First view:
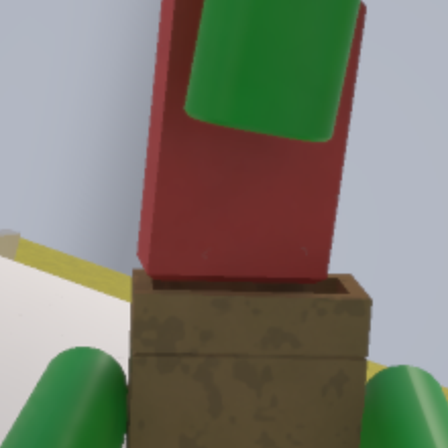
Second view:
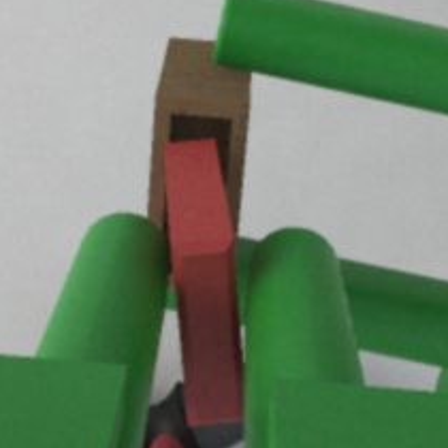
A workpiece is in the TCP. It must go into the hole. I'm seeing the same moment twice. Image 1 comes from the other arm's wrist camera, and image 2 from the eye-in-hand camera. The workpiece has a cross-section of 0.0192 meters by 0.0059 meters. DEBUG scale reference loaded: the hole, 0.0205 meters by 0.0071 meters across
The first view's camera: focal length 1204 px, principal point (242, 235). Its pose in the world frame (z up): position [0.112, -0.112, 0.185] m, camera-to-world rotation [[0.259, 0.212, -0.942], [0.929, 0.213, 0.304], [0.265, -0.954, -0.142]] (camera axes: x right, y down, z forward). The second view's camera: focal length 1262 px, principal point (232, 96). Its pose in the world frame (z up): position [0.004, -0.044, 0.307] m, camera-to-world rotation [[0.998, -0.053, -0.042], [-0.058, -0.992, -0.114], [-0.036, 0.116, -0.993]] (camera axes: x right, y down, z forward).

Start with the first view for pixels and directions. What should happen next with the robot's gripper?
Tilt the workpiece's tail end 4° left and 5° to the far side, pivoting on its leading end. Twist it 9° clockwise, as seen from its tail end. Move the workpiece 2 mm right. Then guide it straight in.
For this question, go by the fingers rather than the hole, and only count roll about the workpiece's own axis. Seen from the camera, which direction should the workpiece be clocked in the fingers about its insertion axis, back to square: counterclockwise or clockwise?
clockwise
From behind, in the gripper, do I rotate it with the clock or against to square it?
with
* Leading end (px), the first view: (230, 275)
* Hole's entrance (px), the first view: (248, 283)
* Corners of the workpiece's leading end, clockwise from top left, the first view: (146, 266), (303, 270), (314, 283), (153, 280)
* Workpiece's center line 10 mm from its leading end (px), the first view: (242, 184)
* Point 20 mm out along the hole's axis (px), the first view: (259, 94)
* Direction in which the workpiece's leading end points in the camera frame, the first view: [-0.12, 0.95, 0.29]
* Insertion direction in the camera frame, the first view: [-0.06, 0.98, 0.20]
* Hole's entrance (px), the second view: (194, 197)
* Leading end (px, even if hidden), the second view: (195, 216)
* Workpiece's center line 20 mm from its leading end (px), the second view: (204, 290)
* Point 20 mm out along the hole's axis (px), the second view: (184, 277)
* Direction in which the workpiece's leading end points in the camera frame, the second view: [-0.08, -0.29, 0.95]
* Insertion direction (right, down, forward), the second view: [0.02, -0.33, 0.94]
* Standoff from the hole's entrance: 1 mm
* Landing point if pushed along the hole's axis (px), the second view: (195, 213)
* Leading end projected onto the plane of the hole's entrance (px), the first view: (230, 283)
